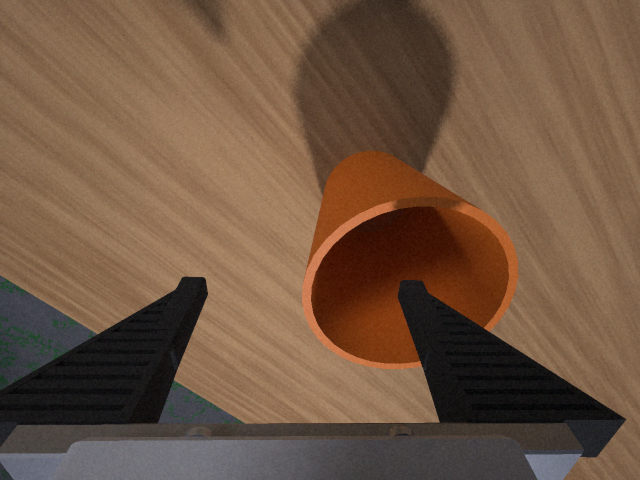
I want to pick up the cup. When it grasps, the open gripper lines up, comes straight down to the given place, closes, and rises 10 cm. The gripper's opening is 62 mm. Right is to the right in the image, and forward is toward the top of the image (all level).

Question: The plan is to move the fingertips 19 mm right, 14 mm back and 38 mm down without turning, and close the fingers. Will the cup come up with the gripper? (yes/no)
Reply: yes

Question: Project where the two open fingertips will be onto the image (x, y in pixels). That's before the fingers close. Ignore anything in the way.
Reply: (277, 259) and (417, 261)
